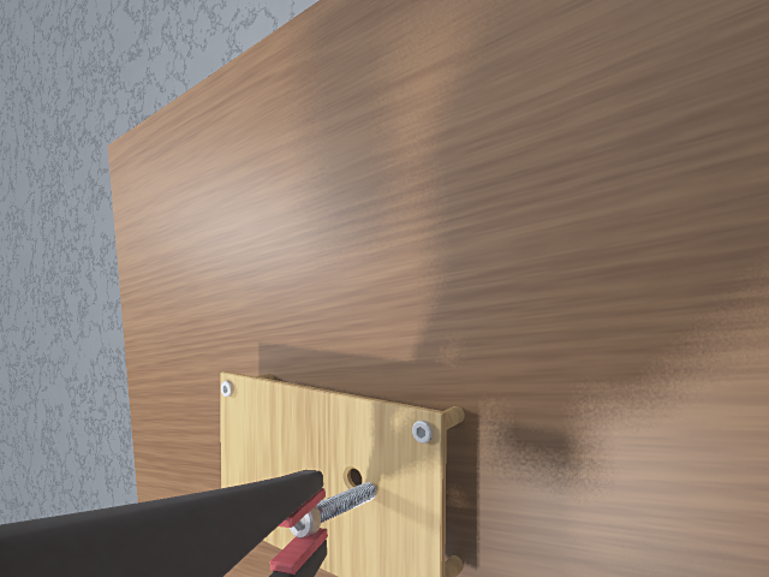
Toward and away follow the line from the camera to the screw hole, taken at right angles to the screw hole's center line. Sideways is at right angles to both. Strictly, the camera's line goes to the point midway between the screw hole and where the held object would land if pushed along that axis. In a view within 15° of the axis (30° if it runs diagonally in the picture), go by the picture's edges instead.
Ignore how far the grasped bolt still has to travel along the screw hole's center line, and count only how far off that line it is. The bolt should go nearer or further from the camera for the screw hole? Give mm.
Further, 4.6 mm.
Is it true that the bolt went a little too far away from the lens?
No
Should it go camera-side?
No.
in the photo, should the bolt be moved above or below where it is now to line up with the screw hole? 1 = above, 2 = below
1
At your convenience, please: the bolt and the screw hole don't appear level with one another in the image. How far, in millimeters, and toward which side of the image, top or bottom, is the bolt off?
Toward the bottom, 5.2 mm
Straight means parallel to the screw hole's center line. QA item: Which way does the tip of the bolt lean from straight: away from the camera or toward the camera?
The tip leans 8.7° away from the camera.
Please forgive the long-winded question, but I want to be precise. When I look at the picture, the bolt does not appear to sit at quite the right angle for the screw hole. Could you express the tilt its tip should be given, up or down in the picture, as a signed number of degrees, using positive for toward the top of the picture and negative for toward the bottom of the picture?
+4.0°
